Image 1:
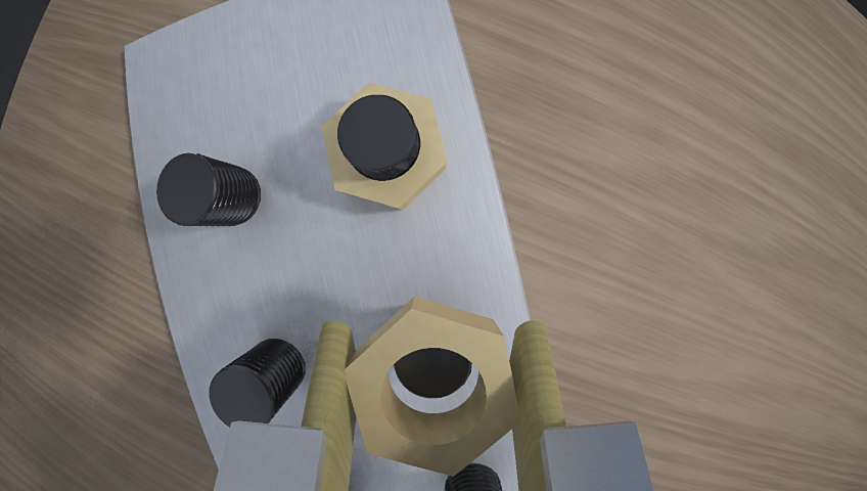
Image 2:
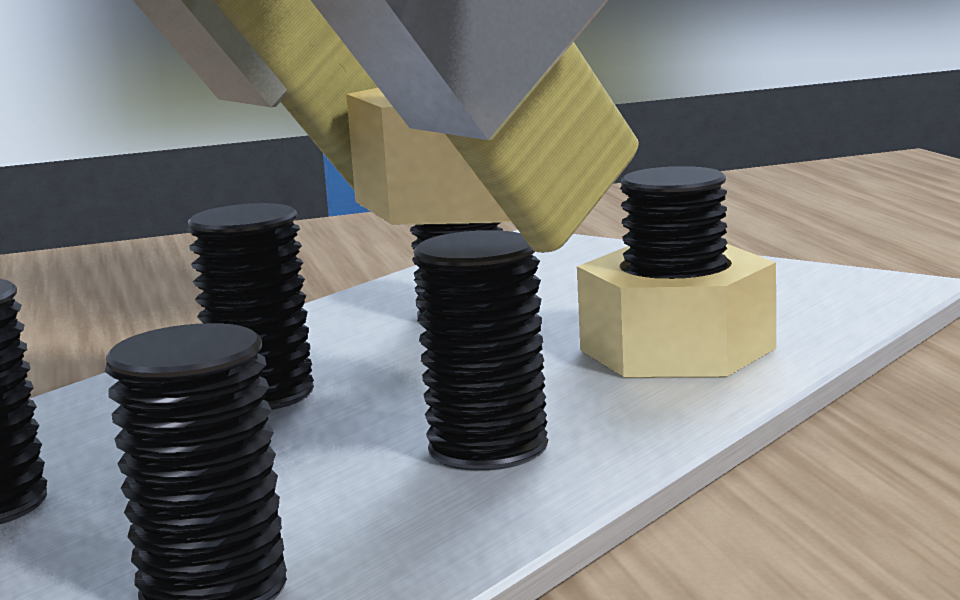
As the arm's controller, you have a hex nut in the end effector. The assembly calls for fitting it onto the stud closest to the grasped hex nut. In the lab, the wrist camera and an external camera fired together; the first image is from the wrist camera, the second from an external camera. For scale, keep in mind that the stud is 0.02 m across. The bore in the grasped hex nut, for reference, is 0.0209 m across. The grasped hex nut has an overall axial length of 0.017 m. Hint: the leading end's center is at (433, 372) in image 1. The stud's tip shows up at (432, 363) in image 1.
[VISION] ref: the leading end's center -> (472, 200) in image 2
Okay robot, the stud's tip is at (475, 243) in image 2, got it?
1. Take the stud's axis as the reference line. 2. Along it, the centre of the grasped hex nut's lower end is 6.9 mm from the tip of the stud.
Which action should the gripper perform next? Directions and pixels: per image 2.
It's lined up and straight, so slide it straight on.
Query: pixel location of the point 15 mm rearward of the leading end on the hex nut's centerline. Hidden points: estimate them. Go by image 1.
(433, 394)
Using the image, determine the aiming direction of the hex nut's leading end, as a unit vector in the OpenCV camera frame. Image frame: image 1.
[0.00, -0.04, 1.00]
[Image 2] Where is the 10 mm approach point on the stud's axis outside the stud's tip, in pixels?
(471, 180)
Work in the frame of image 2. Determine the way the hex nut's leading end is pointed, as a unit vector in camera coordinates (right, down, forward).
[0.06, 0.96, 0.27]
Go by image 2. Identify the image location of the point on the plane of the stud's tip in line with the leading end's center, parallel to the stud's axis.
(475, 244)
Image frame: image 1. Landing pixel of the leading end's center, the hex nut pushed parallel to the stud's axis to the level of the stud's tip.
(433, 363)
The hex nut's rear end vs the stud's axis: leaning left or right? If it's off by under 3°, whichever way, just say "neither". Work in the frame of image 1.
neither
